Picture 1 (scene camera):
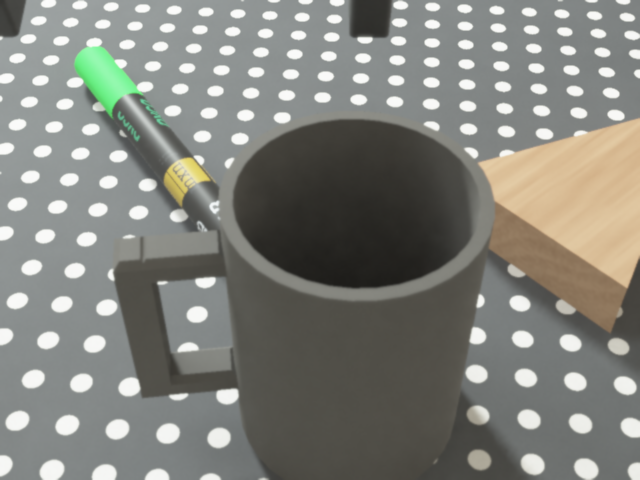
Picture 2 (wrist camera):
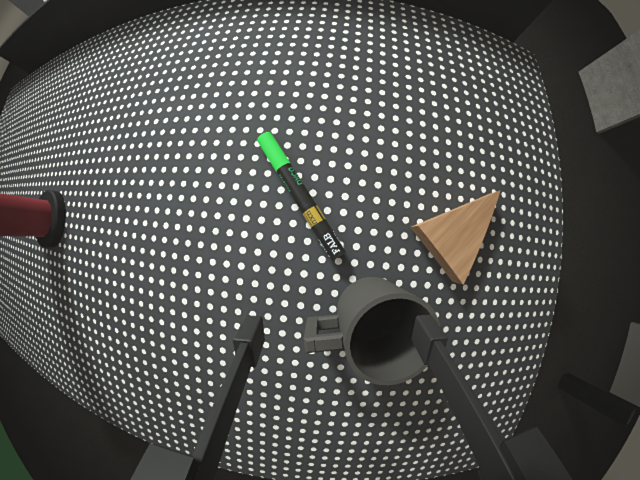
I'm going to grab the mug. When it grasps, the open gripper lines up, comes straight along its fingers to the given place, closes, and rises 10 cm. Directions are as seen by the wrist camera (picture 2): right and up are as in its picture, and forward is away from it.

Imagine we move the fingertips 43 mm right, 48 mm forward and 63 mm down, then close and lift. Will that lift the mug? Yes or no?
No
